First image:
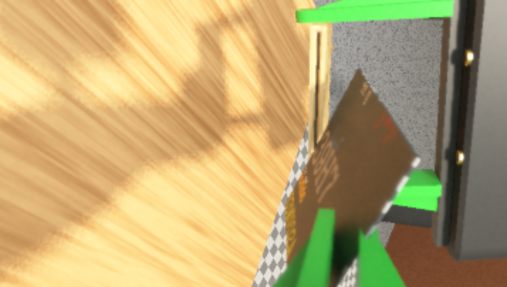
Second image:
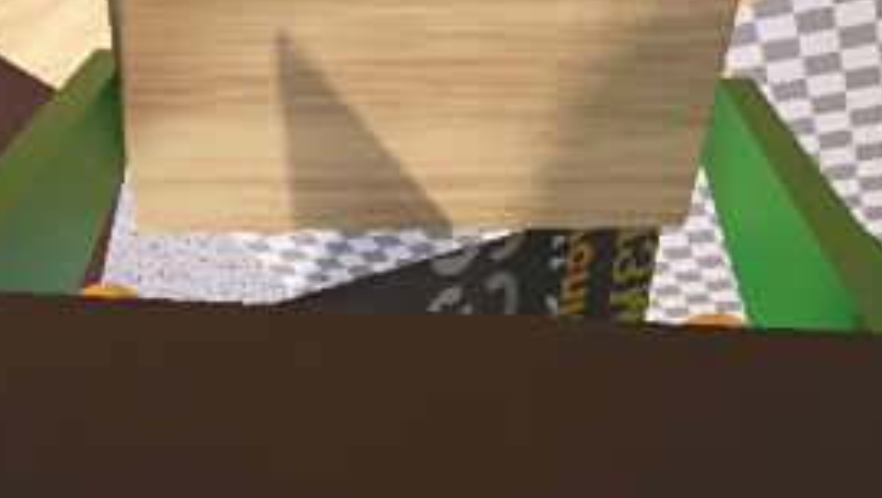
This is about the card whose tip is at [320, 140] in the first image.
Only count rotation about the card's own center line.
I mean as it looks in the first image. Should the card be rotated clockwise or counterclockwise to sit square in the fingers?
counterclockwise
